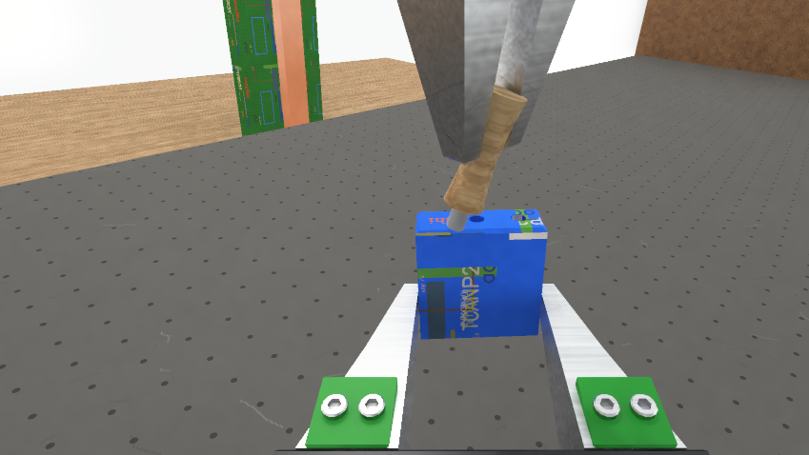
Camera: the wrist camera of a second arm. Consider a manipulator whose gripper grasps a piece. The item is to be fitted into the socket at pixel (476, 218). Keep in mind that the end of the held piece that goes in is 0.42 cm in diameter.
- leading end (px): [454, 226]
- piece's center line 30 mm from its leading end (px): [501, 103]
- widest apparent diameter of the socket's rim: 15 px
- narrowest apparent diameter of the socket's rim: 7 px
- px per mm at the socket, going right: 3.4
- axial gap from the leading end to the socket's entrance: 11 mm
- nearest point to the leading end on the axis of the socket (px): [477, 183]
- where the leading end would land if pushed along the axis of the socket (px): [455, 267]

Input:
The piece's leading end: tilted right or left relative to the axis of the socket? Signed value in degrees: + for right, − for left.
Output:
-19

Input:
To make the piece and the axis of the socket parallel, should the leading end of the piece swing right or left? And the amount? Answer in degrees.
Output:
right, 19°

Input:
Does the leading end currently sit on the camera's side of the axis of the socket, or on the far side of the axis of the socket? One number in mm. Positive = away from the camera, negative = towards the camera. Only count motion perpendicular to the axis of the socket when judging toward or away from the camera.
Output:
-27

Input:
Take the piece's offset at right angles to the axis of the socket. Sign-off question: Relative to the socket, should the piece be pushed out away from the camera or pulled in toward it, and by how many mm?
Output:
Out away from the camera, 27 mm

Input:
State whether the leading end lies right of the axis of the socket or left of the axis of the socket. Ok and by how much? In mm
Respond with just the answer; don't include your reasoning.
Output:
left, 6 mm

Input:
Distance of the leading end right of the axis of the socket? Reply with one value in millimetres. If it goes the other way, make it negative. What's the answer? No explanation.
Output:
-6
